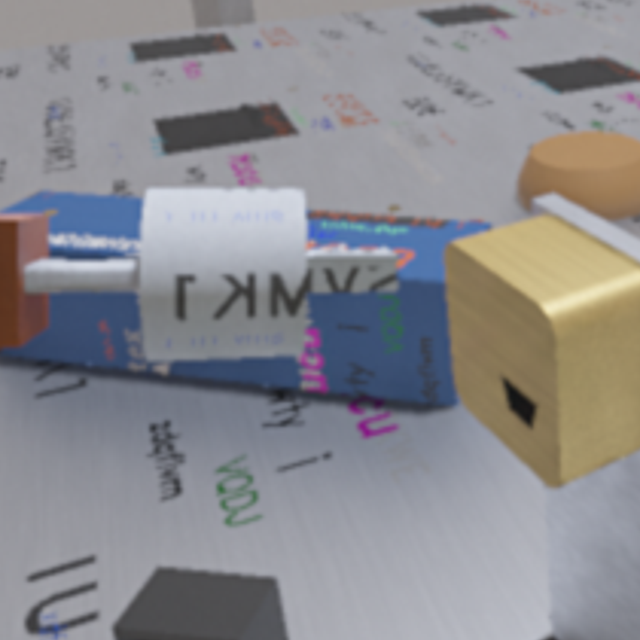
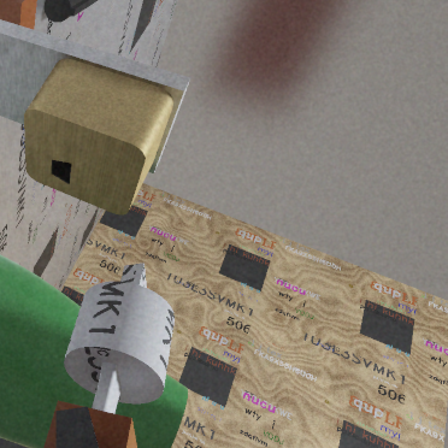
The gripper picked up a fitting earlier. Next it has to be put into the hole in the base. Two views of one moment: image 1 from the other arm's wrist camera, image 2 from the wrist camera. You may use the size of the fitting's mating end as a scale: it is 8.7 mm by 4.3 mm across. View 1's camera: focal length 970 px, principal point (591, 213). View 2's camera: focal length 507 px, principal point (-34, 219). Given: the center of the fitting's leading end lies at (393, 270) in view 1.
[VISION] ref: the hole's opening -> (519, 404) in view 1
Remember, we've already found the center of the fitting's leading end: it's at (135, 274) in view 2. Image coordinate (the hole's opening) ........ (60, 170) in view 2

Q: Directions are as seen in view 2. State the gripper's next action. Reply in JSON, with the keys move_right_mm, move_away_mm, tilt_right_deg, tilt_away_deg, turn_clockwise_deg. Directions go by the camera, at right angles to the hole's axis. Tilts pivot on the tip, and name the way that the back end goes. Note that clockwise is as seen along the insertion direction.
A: {"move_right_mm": -26.5, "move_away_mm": 1.6, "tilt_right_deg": -6, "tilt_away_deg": 18, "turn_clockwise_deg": 19}
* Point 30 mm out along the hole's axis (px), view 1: (310, 488)
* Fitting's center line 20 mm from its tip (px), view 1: (211, 273)
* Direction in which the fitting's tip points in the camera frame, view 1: [0.94, 0.00, 0.33]
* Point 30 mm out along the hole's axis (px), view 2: (3, 269)
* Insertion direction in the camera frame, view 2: [0.50, -0.79, 0.34]
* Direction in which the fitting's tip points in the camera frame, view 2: [0.39, -0.67, 0.63]
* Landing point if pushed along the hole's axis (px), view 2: (163, 215)
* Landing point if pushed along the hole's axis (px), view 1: (516, 234)
